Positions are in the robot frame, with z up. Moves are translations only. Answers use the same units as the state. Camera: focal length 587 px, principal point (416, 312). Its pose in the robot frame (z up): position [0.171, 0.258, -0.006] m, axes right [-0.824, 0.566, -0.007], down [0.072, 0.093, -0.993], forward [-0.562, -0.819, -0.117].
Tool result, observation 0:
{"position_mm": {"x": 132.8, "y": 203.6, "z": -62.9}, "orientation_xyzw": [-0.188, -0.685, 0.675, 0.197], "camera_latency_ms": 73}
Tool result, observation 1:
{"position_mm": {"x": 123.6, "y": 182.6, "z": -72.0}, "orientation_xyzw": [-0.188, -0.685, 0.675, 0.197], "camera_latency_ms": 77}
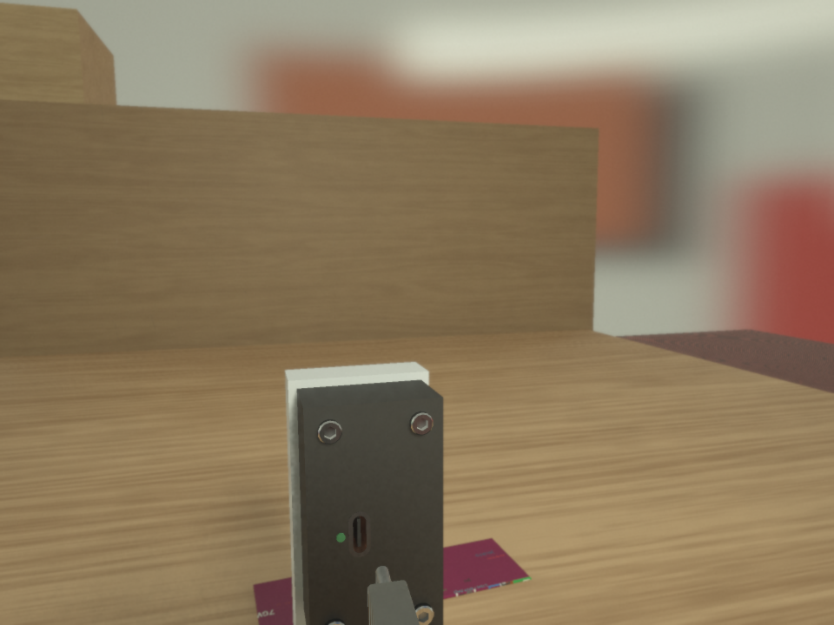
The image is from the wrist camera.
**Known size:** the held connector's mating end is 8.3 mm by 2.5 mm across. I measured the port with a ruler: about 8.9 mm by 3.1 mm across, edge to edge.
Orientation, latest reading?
[-0.188, -0.685, 0.675, 0.197]

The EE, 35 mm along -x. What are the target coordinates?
{"x": 88.6, "y": 182.6, "z": -72.0}
